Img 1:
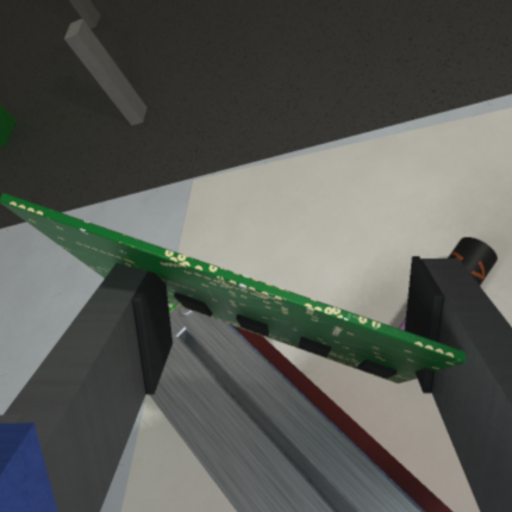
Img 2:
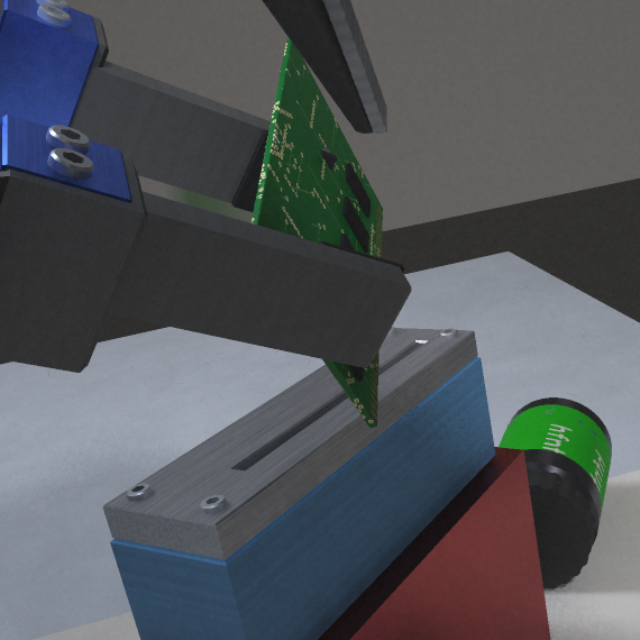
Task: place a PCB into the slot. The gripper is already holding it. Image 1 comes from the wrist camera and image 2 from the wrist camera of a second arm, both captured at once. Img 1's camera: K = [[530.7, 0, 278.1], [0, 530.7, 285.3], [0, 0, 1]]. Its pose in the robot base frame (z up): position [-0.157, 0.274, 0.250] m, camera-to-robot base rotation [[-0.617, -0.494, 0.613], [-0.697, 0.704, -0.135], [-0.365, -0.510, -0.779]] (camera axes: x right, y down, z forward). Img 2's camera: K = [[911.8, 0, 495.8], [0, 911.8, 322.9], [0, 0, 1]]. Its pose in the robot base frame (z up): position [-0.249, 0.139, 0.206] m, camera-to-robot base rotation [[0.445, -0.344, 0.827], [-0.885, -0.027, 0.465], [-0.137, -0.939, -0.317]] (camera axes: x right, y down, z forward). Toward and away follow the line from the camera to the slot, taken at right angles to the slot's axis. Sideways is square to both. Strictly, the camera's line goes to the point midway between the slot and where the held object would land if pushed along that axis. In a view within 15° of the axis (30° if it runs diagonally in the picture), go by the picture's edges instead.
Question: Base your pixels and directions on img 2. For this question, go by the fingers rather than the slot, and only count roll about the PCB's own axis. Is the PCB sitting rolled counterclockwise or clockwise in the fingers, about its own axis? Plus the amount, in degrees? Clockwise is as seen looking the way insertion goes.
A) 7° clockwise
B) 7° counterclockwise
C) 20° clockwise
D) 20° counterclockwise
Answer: C

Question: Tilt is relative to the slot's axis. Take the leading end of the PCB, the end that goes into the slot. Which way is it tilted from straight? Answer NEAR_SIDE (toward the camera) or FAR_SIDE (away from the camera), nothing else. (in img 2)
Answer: FAR_SIDE

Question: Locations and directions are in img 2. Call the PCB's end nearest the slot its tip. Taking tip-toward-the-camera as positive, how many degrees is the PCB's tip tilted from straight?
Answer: -23 degrees

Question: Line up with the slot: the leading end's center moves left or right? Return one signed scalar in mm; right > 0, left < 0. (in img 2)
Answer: -12.9

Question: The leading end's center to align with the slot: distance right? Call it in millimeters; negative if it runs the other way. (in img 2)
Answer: -12.9

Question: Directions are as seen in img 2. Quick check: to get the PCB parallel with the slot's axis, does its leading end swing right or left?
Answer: left

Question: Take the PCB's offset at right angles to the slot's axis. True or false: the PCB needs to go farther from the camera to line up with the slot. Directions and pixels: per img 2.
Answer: True

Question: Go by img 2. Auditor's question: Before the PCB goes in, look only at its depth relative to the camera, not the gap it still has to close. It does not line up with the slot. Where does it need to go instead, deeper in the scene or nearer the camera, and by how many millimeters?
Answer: Deeper in the scene, 7.9 mm

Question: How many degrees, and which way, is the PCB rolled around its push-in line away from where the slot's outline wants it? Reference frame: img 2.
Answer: 25° counterclockwise.
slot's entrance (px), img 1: (252, 409)
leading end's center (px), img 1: (250, 328)
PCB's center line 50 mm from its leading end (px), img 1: (228, 279)
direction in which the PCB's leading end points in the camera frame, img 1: [0.02, 0.23, 0.97]
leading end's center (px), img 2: (377, 305)
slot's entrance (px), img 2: (342, 396)
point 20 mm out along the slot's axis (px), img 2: (327, 323)
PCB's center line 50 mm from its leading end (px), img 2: (280, 140)
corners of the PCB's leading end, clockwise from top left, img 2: (377, 214), (383, 212), (377, 421), (370, 423)
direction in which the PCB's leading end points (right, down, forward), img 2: [0.31, 0.67, 0.68]
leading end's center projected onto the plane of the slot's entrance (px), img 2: (394, 396)
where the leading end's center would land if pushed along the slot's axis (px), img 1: (285, 366)
